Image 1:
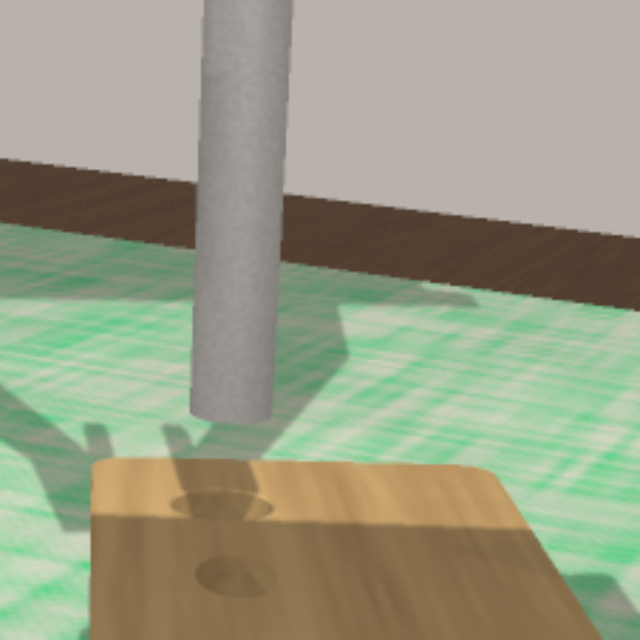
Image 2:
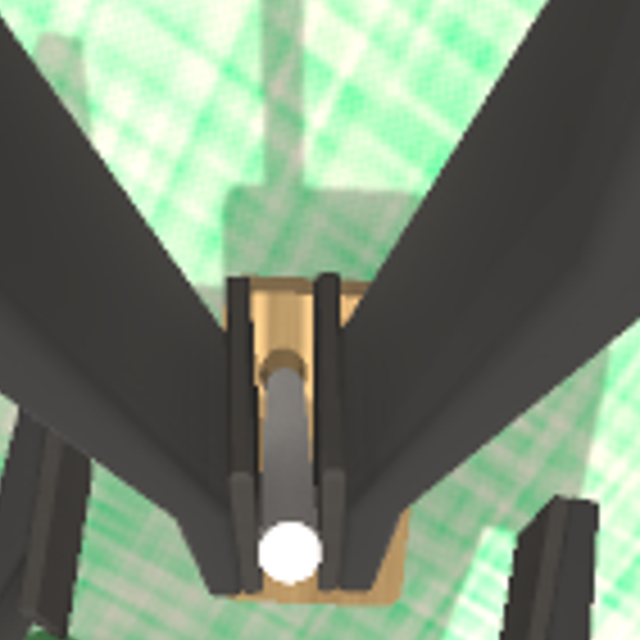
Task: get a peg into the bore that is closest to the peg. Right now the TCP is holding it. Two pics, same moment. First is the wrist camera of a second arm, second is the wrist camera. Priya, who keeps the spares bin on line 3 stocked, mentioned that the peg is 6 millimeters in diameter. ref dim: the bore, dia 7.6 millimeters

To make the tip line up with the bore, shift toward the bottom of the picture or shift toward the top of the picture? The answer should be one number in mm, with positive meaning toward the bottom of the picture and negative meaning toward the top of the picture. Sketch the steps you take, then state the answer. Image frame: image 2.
Tip at (285,389), bore at (283,374)
Gap along the axis ≈ 7.2 mm
Pushed straight in, it lands at (285,379)
Its miss has a component of 4.8 px toward the bottom of the picture
Scale that way ≈ 6.76 px/mm
Offset = 4.8 / 6.76 = 0.7 mm
So: -0.7
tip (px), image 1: (230,412)
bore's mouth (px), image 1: (222,504)
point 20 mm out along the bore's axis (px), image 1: (233,233)
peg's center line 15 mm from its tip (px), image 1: (239,203)
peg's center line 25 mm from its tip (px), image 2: (286,429)
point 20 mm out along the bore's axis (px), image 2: (283,403)
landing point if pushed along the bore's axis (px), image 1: (226,507)
